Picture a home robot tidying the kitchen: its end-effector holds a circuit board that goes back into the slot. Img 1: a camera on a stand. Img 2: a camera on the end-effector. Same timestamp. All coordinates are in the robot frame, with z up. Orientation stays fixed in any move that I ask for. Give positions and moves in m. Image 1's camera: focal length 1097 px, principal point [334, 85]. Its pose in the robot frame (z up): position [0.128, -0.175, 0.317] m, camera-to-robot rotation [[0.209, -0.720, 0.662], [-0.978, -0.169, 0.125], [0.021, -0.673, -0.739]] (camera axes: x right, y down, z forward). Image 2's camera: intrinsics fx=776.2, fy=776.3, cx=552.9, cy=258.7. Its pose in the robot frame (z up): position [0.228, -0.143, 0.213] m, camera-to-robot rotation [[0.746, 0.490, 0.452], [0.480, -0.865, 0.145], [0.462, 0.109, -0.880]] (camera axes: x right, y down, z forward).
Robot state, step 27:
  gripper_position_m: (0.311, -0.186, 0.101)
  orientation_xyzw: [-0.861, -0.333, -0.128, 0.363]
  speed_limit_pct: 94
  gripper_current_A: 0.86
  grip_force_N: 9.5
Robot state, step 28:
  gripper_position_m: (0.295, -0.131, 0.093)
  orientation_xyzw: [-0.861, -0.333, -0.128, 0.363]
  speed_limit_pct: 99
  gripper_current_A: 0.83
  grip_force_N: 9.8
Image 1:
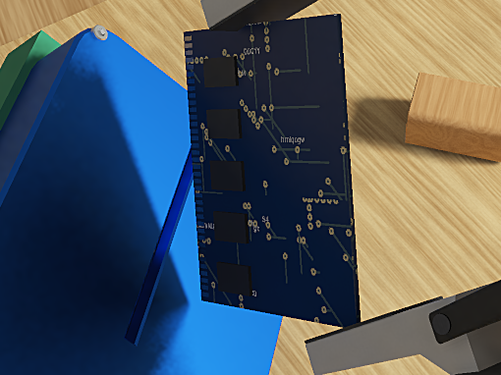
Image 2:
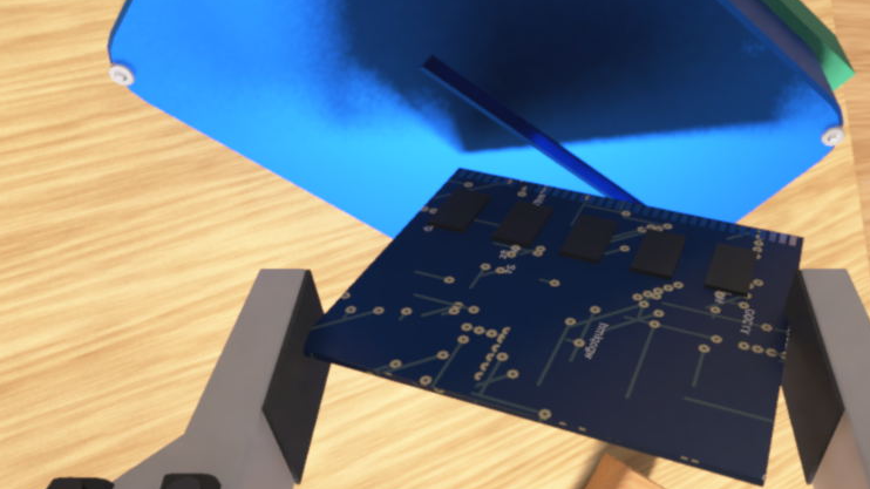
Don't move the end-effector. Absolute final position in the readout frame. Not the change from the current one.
(0.295, -0.131, 0.093)

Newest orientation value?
[-0.861, -0.333, -0.128, 0.363]

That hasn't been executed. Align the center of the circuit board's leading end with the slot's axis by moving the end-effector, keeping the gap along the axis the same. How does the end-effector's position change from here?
(-0.007, -0.007, -0.006)
